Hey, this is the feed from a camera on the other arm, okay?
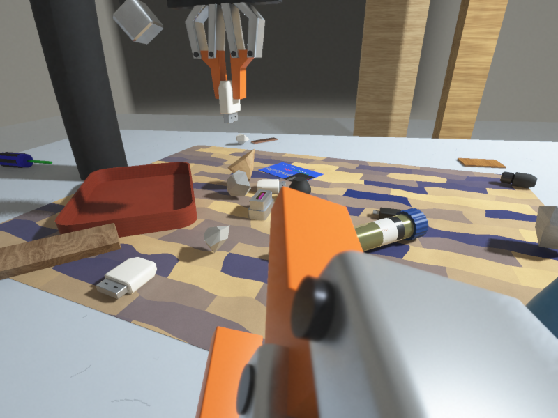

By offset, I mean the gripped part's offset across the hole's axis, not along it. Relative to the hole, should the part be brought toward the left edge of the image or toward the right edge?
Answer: It should be brought toward the right edge.
